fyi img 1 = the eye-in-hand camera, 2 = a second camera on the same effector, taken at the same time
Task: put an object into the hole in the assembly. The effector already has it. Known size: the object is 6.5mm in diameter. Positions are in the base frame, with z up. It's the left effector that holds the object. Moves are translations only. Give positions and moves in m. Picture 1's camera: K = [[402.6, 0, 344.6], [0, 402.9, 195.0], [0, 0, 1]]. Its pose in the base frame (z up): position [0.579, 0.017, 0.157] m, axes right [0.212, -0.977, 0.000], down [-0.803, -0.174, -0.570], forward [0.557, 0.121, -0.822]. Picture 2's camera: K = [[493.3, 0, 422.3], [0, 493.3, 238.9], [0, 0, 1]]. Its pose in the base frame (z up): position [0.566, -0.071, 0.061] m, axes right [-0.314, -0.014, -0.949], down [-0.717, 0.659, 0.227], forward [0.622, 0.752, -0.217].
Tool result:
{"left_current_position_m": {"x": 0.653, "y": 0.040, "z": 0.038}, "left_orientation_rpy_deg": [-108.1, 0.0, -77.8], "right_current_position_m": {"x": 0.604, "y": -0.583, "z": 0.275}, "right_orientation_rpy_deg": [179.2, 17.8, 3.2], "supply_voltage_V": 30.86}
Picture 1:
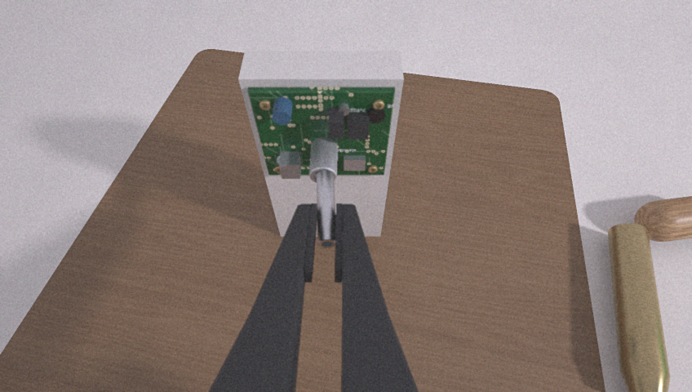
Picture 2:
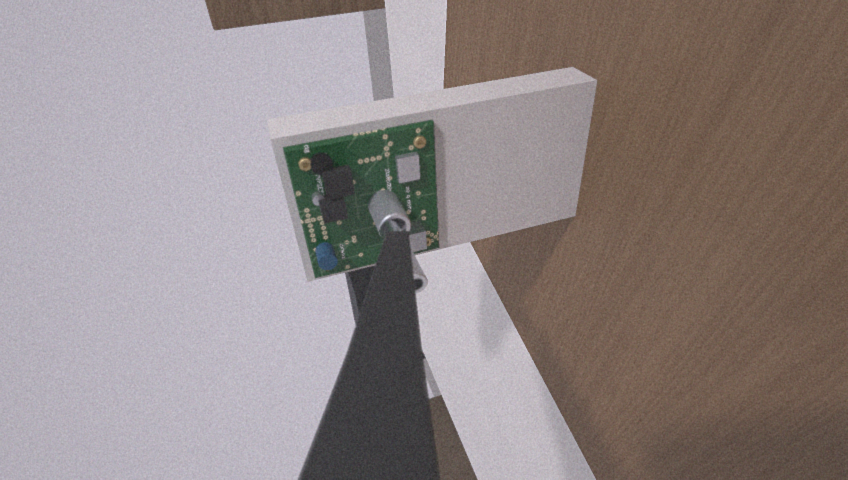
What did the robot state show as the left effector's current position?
{"x": 0.653, "y": 0.040, "z": 0.038}
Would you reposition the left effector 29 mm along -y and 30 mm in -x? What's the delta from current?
{"x": -0.030, "y": -0.029, "z": 0.000}
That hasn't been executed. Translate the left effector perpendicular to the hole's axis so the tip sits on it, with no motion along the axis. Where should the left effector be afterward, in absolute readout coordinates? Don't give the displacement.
{"x": 0.653, "y": 0.041, "z": 0.036}
